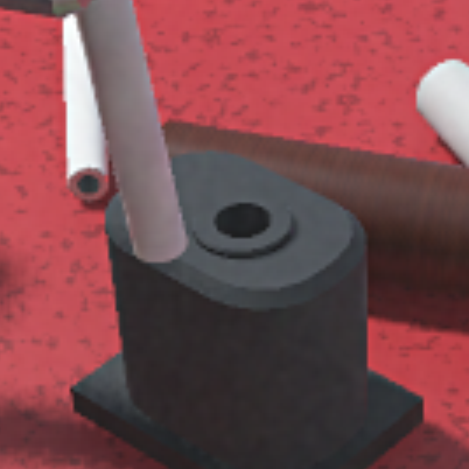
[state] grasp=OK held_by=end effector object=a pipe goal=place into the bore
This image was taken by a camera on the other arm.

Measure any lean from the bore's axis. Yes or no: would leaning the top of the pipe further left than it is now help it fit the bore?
no

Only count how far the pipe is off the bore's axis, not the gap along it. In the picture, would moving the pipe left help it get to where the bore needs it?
No

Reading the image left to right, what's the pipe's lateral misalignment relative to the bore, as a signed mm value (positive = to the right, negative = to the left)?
-11.1 mm

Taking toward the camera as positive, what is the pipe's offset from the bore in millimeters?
13.3 mm

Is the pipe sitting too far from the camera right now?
No
